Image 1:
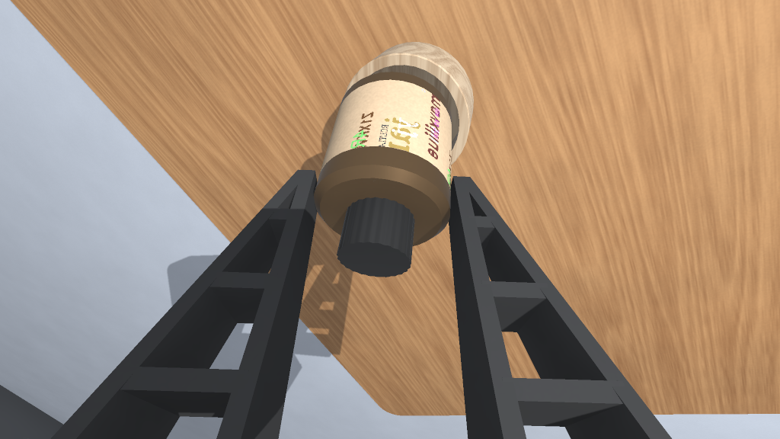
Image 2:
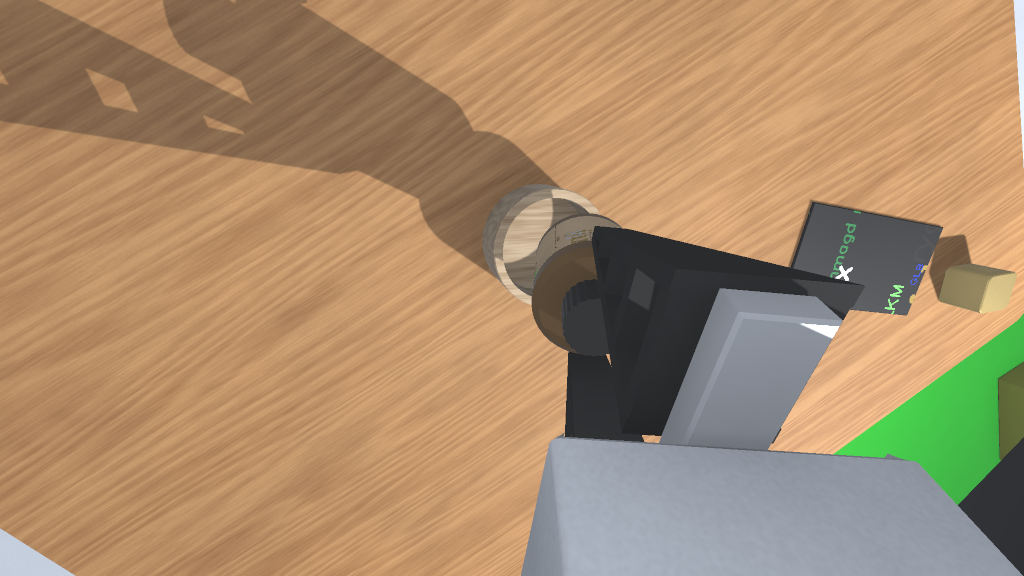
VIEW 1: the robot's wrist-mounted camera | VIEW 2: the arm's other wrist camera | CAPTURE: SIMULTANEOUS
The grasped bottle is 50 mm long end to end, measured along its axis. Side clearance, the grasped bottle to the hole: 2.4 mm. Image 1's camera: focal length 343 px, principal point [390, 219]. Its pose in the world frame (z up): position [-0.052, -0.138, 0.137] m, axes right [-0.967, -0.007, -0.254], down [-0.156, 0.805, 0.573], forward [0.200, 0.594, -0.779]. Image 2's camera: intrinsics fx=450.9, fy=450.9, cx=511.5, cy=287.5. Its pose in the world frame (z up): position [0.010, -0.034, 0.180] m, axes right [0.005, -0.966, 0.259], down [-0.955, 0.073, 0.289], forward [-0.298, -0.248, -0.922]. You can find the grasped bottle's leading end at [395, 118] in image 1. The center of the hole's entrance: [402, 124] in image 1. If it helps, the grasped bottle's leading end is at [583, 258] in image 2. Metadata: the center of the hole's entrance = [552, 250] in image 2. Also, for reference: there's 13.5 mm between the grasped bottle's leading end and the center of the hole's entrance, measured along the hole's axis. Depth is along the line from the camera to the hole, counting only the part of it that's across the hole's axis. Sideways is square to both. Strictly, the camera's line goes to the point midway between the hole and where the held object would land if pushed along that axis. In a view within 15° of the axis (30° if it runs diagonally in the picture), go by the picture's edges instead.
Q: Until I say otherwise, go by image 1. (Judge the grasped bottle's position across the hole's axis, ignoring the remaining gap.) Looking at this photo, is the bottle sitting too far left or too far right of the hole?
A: It's sitting too far right.
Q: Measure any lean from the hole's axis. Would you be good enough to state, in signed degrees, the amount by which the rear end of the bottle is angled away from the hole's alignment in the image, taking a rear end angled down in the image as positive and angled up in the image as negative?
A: +20°
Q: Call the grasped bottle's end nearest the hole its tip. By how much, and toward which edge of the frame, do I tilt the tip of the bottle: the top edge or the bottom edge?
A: 20° toward the bottom edge
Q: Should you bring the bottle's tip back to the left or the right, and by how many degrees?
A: The right, 7°
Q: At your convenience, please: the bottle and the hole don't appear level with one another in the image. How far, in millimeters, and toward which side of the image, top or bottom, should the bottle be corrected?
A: Toward the bottom, 6.9 mm
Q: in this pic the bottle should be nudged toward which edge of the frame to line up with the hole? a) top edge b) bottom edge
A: b
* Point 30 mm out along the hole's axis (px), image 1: [379, 162]
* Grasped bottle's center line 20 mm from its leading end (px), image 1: [388, 166]
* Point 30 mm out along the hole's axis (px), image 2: [585, 270]
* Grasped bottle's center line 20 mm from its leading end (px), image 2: [587, 281]
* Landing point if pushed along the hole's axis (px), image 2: [569, 250]
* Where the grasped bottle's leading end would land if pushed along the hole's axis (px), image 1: [405, 105]
